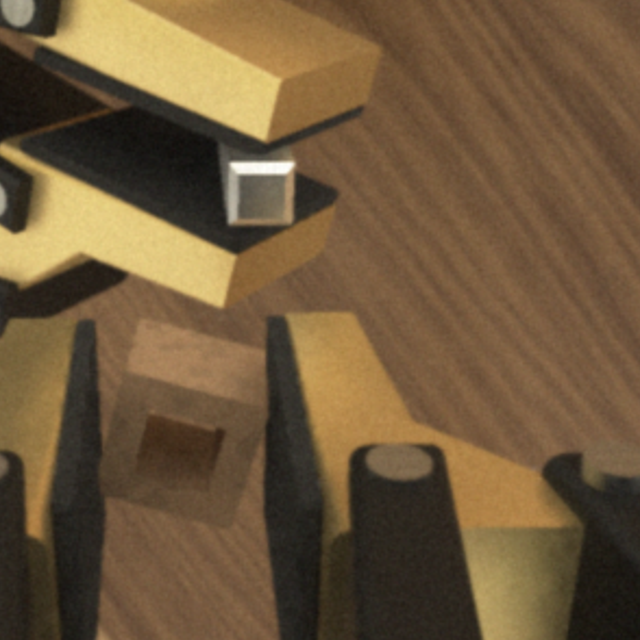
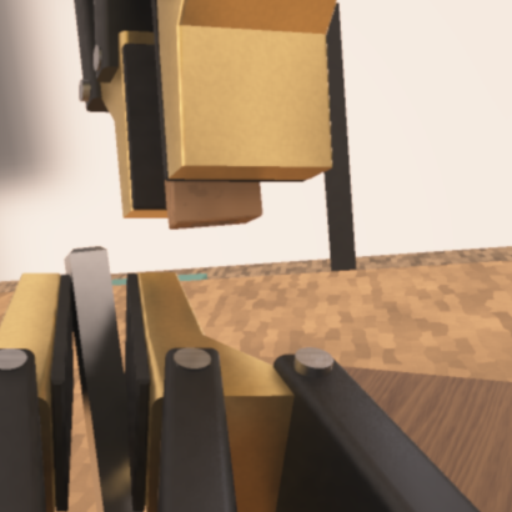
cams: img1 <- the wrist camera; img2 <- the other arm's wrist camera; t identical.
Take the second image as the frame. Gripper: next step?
Swing the gripped piece's tail end 4° left and 5° farther from the camera, pivoting on its leading end. Twist it 14° counterclockwise, as seen from its tail end. Shift the gripped piece 22 mm left. Then push it straight on.
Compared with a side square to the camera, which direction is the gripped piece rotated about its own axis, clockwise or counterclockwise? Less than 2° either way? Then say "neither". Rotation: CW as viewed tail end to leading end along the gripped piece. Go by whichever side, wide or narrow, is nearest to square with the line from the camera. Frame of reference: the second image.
counterclockwise
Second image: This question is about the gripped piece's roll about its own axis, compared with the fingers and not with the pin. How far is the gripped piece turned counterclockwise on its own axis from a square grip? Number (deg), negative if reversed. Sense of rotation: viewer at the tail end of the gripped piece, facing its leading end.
-15
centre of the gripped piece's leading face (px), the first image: [189, 392]
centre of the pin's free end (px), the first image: [261, 196]
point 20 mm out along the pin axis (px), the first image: [277, 266]
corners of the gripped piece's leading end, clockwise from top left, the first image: [140, 316], [273, 352], [236, 464], [110, 430]
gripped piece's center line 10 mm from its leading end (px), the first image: [180, 441]
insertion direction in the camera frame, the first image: [0.04, -0.36, 0.93]
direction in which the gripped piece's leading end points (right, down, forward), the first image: [0.14, -0.39, 0.91]
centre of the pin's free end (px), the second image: [84, 249]
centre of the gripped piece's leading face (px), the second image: [213, 223]
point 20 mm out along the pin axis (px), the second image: [68, 133]
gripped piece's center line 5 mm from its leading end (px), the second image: [210, 193]
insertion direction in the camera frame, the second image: [0.13, 0.99, -0.10]
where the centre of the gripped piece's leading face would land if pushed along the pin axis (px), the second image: [214, 229]
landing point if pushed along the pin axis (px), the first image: [189, 387]
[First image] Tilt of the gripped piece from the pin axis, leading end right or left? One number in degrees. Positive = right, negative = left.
6
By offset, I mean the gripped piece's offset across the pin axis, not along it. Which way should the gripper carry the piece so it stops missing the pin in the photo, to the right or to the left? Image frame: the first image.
It should carry it to the right.
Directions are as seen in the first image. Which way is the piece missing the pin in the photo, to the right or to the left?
It's missing it to the left.
